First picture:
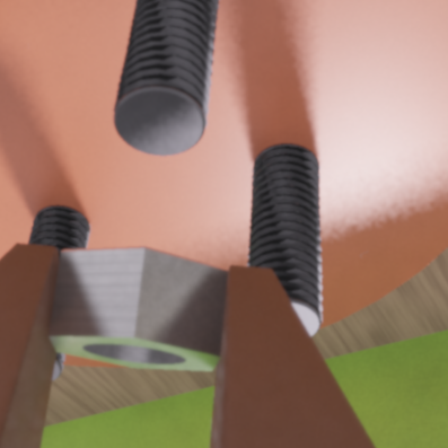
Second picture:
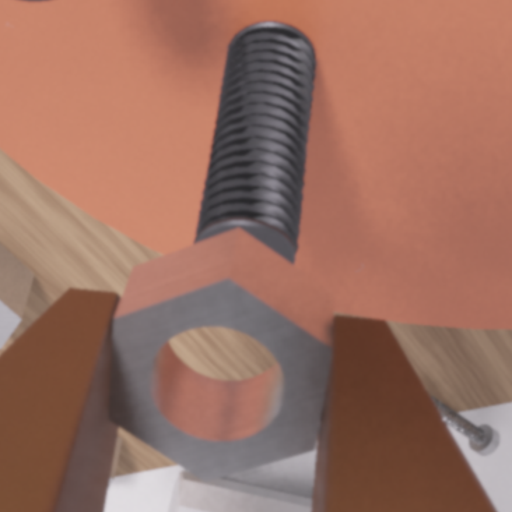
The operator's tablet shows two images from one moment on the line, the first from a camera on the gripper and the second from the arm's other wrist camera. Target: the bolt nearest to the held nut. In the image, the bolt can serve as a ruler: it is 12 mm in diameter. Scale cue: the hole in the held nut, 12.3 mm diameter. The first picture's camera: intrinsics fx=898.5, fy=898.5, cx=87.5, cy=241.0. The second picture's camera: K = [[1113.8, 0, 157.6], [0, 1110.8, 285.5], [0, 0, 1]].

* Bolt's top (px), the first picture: x=158, y=124
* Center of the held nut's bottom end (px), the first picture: x=143, y=270
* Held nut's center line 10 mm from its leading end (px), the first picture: x=134, y=352
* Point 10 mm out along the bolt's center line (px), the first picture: x=150, y=182
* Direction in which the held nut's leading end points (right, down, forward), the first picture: [0.13, -0.95, 0.27]
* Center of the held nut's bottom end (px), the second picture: x=227, y=327
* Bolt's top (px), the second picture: x=244, y=256
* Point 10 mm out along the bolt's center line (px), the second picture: x=234, y=328
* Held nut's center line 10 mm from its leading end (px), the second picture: x=216, y=384
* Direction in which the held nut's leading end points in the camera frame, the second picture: [0.15, -0.48, 0.87]
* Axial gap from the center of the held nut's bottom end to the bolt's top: 16.3 mm
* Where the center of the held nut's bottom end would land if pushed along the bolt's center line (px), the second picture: x=244, y=204
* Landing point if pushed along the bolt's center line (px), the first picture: x=158, y=173

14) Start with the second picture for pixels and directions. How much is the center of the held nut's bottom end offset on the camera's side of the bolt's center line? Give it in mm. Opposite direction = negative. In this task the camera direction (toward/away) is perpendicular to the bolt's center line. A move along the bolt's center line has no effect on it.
8.7

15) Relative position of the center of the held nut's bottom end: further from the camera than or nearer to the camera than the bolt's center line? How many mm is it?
8.7 mm nearer

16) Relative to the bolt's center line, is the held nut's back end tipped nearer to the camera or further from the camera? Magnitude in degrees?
24 degrees nearer

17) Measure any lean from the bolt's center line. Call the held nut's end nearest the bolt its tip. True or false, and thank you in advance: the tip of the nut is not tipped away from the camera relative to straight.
False
